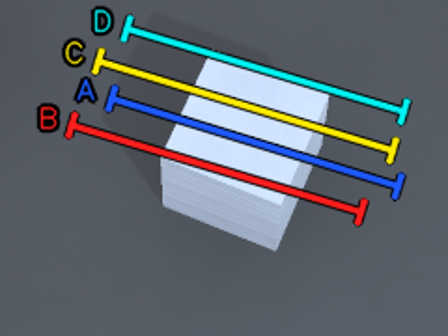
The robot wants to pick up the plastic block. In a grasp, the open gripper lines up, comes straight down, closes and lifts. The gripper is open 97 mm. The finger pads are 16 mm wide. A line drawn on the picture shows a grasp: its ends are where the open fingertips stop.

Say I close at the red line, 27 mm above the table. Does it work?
Yes.
